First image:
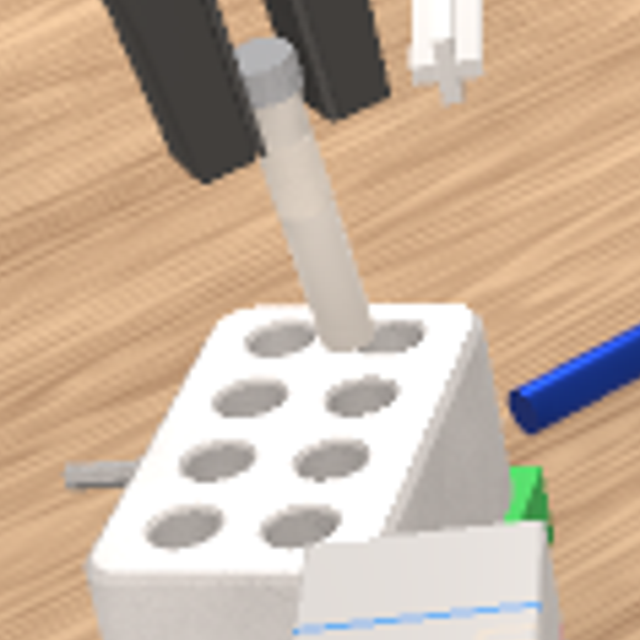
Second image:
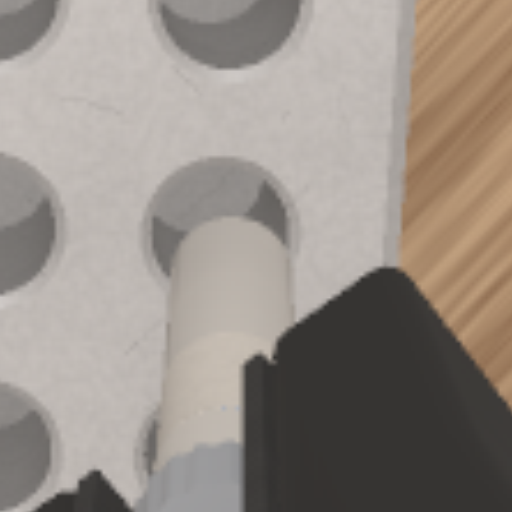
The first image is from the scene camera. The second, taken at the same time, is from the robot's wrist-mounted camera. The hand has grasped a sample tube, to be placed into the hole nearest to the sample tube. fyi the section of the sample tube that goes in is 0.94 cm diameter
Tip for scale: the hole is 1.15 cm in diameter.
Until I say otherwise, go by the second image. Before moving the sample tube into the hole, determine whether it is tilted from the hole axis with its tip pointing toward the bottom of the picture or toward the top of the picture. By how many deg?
4° up
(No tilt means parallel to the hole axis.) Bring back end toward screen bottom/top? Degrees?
Toward screen top, 4°
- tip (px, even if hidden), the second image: [231, 271]
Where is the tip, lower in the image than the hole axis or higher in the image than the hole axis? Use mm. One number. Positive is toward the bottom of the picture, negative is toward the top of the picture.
0.0
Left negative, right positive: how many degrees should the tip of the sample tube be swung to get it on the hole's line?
-5°
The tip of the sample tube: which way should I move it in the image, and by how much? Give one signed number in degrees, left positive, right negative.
5°
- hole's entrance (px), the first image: [361, 395]
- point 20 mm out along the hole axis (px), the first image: [340, 291]
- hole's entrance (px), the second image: [221, 236]
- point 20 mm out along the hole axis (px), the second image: [242, 302]
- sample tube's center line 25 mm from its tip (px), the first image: [307, 211]
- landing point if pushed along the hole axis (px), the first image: [360, 395]
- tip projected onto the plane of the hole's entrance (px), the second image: [220, 236]
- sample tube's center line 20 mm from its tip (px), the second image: [230, 363]
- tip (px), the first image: [349, 338]
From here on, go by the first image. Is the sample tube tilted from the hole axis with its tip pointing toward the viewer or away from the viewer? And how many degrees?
2° away
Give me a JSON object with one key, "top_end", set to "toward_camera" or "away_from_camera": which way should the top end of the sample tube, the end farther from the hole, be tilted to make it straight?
{"top_end": "away_from_camera"}
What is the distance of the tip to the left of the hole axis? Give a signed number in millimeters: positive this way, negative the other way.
0.0
